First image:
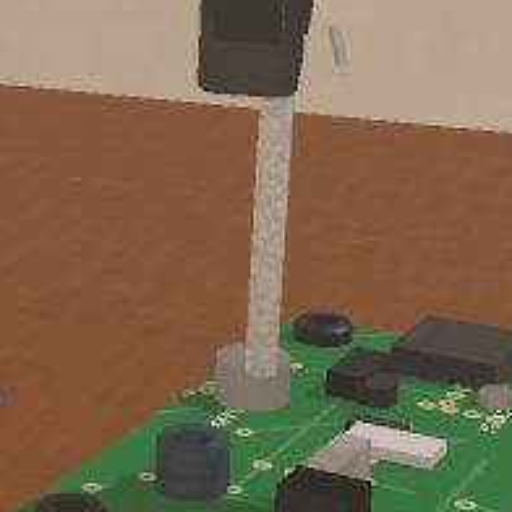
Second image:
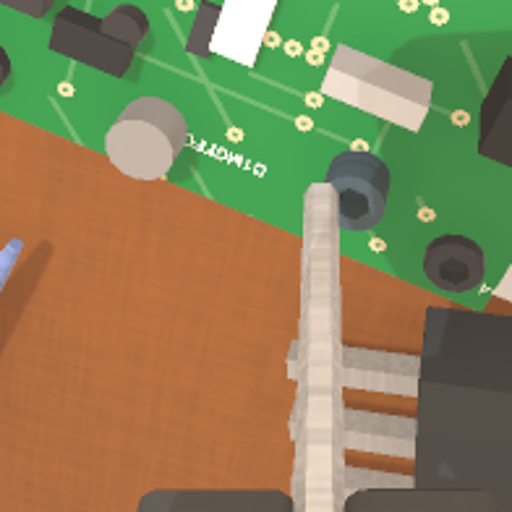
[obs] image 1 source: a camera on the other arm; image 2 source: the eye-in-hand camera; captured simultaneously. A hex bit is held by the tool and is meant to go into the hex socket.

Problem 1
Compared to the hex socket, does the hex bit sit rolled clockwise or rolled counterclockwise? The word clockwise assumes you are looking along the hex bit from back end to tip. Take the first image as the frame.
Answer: Counterclockwise

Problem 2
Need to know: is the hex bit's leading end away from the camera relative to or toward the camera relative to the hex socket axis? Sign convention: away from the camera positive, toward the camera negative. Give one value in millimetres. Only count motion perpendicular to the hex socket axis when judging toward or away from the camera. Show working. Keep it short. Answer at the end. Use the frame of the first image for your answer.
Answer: The first image: tip at [260, 371], hex socket at [193, 437]
The second image: tip at [321, 193], hex socket at [351, 204]
Let g be the gap along the axis, d the offset away from the first image's camera, and s the offset to the right in the first image
s ≈ 5.6 mm
In the first image it looks 6.0 mm out along the axis: 0.92 g + 0.39 d - 0.01 s = 6.0
In the second image it looks -2.9 mm across the axis (right is positive): -0.96 d - 0.27 s = -2.9
Solving: g = 6.0 mm, d = 1.4 mm
Answer: 1.4

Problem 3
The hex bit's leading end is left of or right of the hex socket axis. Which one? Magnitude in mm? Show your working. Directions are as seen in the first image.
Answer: Tip at [260, 371], hex socket at [193, 437]
Gap along the axis ≈ 5.9 mm
Pushed straight in, it lands at [258, 434]
Its miss has a component of 64.5 px right
Scale that way ≈ 11.44 px/mm
Offset = 64.5 / 11.44 = 5.6 mm
Answer: 5.6 mm right

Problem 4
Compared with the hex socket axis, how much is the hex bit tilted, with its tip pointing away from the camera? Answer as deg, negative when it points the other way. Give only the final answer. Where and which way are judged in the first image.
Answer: 11
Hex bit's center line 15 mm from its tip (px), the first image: [270, 218]
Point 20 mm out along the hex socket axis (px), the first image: [200, 219]
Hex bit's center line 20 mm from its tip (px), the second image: [320, 367]
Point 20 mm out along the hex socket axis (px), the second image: [311, 364]
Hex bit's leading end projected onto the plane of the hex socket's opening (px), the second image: [333, 155]
